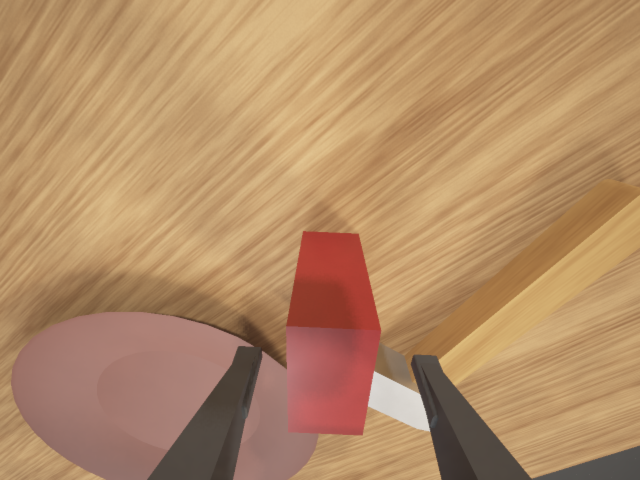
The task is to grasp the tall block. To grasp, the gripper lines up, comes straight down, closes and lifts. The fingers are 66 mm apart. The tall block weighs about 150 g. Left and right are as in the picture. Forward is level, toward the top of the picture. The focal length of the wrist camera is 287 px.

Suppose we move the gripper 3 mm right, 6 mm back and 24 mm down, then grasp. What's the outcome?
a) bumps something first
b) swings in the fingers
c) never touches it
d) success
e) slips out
d
